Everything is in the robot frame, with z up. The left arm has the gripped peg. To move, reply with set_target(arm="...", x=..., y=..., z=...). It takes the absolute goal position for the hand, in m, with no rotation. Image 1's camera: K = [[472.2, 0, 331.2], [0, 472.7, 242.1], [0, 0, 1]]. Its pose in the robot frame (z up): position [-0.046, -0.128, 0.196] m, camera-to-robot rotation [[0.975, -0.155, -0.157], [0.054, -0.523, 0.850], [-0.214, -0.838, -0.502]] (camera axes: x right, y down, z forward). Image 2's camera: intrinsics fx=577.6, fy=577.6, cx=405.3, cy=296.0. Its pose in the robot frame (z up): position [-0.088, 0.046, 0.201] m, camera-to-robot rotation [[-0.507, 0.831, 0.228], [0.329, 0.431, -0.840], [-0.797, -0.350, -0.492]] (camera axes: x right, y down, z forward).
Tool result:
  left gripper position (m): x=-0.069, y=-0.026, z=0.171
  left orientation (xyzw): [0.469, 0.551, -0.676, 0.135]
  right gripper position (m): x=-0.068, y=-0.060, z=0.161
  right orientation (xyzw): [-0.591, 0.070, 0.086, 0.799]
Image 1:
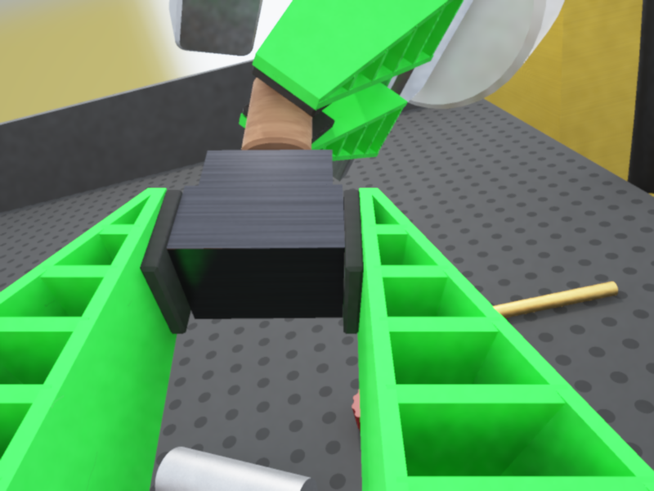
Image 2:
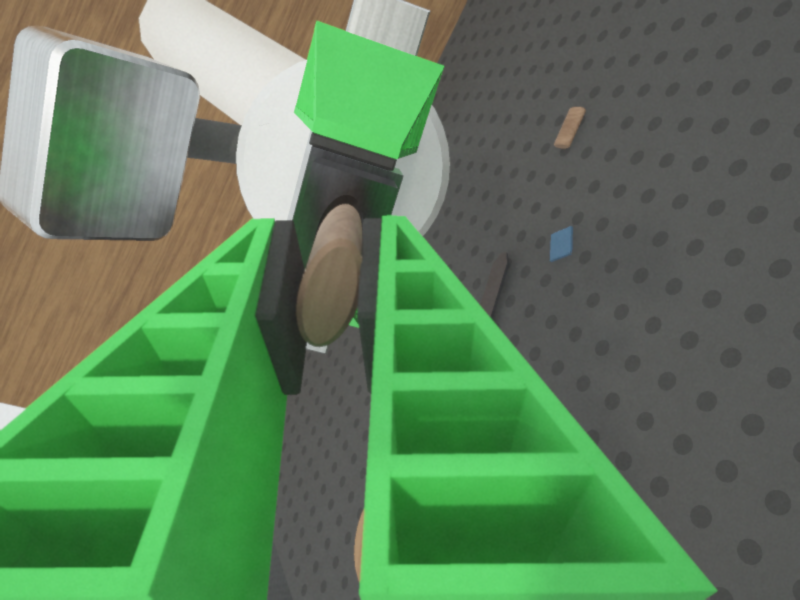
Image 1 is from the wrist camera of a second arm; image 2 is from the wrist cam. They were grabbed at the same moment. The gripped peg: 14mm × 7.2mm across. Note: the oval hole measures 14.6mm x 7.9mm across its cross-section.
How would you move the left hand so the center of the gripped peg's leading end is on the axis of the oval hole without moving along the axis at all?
set_target(arm="left", x=-0.069, y=-0.026, z=0.171)
